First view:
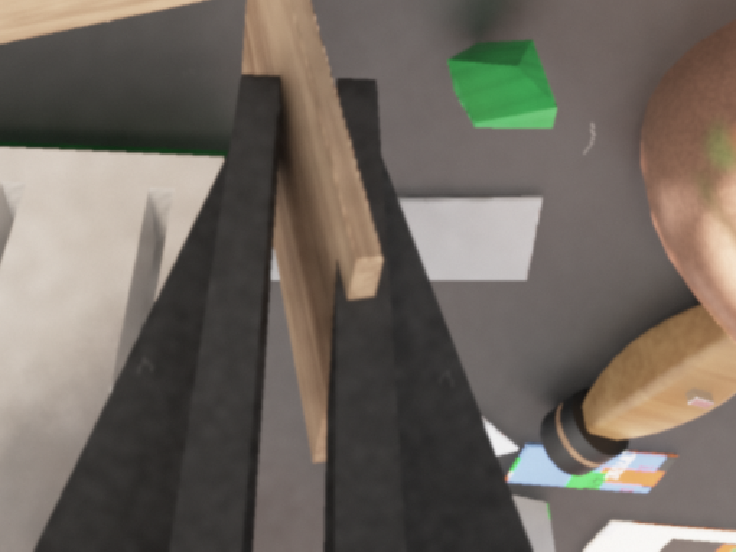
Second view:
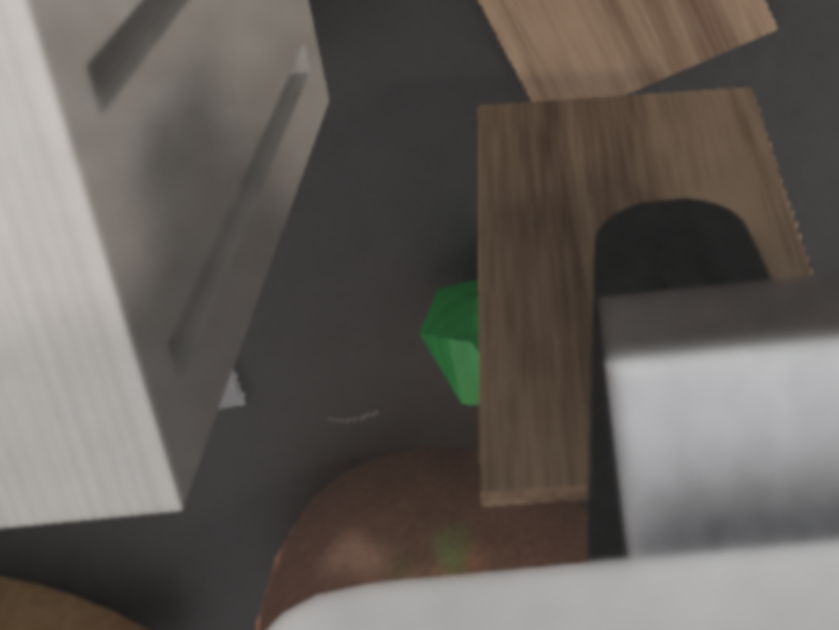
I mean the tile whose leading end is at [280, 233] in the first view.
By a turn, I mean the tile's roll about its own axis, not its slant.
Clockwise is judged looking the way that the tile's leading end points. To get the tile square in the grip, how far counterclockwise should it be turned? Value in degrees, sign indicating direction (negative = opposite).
-12.1

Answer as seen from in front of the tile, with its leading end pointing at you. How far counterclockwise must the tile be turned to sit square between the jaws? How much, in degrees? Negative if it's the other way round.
+12.1

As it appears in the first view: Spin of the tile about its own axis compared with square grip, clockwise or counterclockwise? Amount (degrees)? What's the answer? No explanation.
counterclockwise, 12.1°

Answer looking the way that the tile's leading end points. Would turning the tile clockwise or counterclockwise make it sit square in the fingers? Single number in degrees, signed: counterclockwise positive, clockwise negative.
-12.1
